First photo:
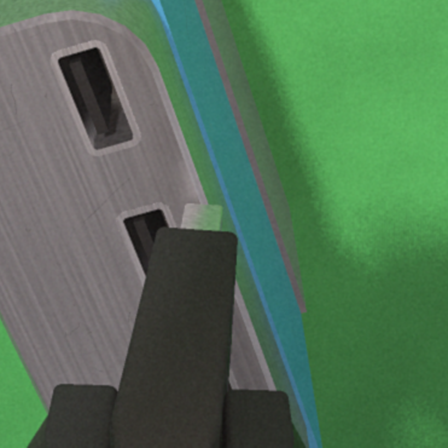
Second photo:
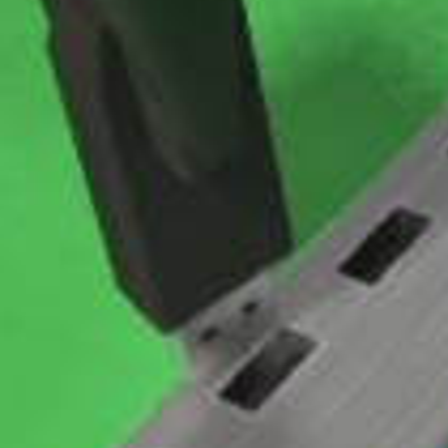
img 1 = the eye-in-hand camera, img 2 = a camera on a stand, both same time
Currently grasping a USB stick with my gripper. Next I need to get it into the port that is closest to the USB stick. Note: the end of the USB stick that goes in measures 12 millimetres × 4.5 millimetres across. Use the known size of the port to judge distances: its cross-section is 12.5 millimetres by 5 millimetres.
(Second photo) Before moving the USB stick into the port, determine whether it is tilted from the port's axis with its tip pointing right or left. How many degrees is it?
Right, 4 degrees
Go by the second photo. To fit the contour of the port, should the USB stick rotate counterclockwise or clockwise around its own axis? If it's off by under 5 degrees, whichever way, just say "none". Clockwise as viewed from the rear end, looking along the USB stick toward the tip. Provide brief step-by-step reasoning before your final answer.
Across its tip, its midline runs from (179, 372) to (270, 310)
Matched to the port, that would run from (193, 382) to (256, 300)
So it's rolled about 20° clockwise
Answer: Counterclockwise
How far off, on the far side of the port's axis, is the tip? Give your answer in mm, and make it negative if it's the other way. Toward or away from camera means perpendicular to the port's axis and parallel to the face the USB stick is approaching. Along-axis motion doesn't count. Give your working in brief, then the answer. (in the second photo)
The second photo: tip at (225, 341), port at (268, 369)
The first photo: tip at (201, 249), port at (158, 254)
Let g be the gap along the axis, d the offset away from the second photo's camera, and s the offset to the right in the second photo
s ≈ -4.2 mm
In the second photo it looks 3.3 mm out along the axis: 0.73 g + 0.68 d + 0.01 s = 3.3
In the first photo it looks 5.3 mm across the axis (right is positive): 0.85 d - 0.53 s = 5.3
Solving: g = 1.2 mm, d = 3.6 mm
Answer: 3.6
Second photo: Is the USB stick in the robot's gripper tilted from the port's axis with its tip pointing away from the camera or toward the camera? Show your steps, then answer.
If it were straight, the USB stick would be seen about 47° from end-on
It's seen about 38° from end-on
Its rear end leans 47 - 38 = 9° toward the camera, so its tip points away from the camera
Answer: Away
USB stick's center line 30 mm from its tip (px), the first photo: (180, 386)
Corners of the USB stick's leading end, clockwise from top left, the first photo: (185, 202), (223, 204), (218, 294), (181, 291)
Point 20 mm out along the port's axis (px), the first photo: (157, 362)
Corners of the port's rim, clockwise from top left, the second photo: (282, 325), (321, 342), (254, 414), (214, 396)
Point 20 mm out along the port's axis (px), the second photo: (251, 221)
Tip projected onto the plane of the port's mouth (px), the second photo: (226, 349)
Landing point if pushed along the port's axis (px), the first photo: (201, 243)
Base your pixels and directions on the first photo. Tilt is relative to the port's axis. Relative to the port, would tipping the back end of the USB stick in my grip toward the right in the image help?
Yes
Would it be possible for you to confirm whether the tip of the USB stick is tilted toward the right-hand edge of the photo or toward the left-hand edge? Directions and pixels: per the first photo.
It is tilted toward the right-hand edge.
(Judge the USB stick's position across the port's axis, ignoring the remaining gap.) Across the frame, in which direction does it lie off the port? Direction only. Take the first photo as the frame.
right
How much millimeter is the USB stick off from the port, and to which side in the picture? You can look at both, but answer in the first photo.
5.3 mm to the right
